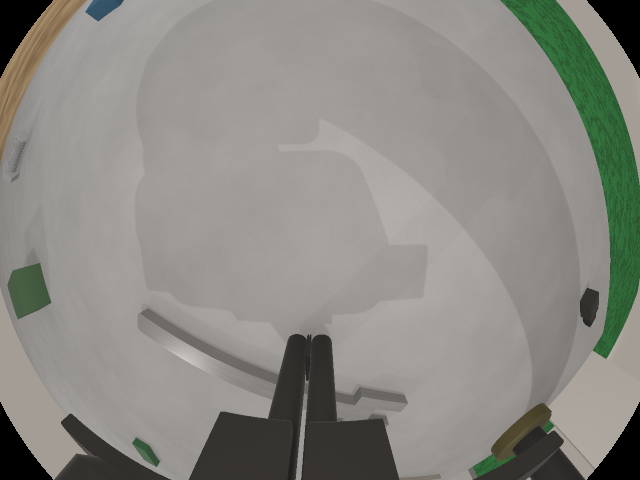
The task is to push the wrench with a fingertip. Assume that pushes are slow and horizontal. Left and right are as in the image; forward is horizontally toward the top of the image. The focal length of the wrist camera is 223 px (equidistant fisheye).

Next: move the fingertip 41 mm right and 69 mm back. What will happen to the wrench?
It slides, and turns clockwise by about 25° (seen from above).

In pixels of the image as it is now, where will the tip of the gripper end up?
[377, 425]
